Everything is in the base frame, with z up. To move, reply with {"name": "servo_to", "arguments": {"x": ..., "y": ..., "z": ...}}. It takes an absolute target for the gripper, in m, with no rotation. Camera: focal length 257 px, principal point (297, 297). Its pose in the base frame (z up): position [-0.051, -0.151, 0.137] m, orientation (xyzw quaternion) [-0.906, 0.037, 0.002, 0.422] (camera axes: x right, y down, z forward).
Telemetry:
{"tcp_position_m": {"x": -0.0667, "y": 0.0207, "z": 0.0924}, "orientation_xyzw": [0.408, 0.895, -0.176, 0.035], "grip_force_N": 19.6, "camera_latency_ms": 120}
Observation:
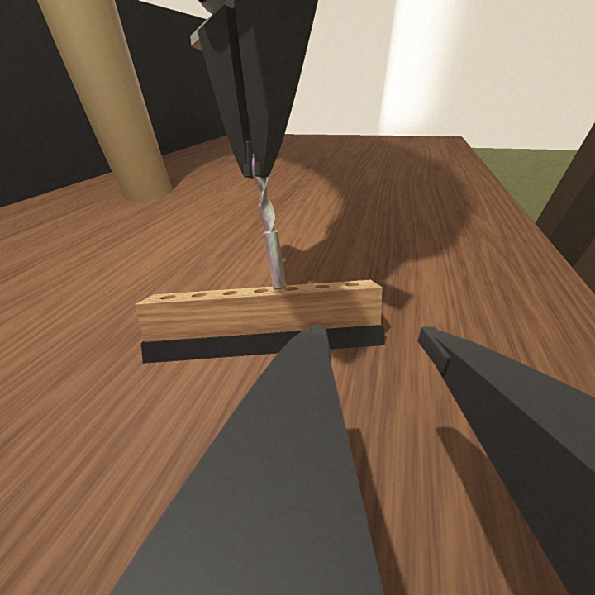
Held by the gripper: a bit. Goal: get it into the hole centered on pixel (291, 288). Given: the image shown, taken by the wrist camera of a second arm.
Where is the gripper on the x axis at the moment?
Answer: -0.0667

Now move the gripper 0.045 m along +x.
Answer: {"name": "servo_to", "arguments": {"x": -0.0217, "y": 0.0207, "z": 0.0924}}
